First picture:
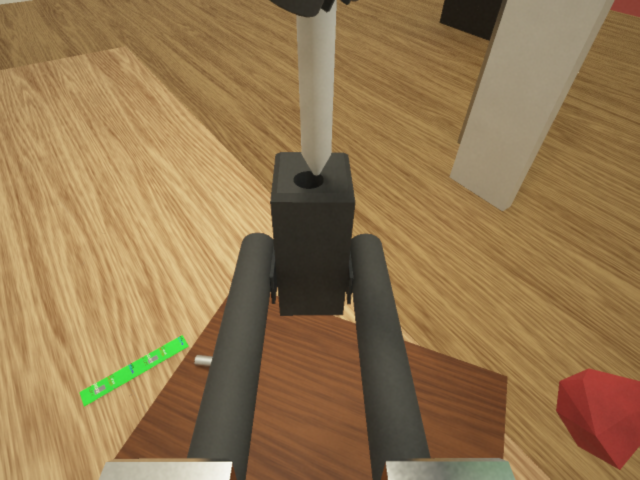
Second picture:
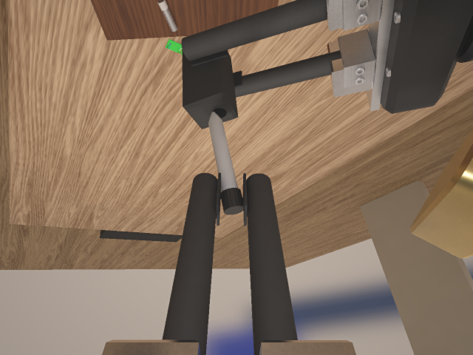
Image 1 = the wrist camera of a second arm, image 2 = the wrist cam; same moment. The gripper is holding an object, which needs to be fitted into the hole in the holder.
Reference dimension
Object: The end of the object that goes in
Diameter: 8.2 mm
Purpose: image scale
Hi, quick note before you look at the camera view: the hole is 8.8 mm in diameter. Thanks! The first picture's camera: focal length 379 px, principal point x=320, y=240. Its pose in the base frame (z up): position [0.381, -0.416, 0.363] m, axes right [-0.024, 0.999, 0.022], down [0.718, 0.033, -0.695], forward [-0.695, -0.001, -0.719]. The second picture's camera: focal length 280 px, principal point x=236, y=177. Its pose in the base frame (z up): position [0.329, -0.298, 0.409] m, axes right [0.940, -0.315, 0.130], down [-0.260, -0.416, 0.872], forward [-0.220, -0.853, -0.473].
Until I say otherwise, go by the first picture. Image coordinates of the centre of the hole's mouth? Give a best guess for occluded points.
x=308, y=179
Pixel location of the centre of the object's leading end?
x=316, y=173
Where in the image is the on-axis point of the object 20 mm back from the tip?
x=316, y=111
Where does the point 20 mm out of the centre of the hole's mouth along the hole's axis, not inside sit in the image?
x=308, y=113
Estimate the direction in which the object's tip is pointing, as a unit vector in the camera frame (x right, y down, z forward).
[-0.01, 0.64, 0.77]
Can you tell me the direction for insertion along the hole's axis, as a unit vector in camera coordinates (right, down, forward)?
[-0.02, 0.72, 0.69]
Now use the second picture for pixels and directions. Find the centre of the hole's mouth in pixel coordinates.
x=219, y=113
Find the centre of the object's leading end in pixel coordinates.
x=213, y=113
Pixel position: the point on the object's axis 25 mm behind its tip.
x=220, y=147
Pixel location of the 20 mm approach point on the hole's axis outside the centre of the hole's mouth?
x=221, y=141
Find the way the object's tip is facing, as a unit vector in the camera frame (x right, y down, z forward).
[-0.20, -0.86, 0.47]
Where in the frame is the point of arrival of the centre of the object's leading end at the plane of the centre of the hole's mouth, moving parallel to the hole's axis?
x=213, y=112
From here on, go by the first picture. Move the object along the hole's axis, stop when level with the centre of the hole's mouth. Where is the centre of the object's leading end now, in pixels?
x=316, y=174
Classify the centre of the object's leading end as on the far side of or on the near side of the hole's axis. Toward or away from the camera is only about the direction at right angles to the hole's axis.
far side
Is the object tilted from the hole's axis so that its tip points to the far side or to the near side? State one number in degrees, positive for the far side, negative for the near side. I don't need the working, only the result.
6
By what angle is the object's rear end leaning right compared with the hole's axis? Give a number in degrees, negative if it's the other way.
-1
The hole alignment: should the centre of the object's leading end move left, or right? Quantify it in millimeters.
2.2 mm left
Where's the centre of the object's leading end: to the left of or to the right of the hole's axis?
right
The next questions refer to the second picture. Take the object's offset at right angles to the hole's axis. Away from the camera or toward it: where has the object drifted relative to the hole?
Toward it
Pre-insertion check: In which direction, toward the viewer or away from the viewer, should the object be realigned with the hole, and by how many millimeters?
Away from the viewer, 1.1 mm
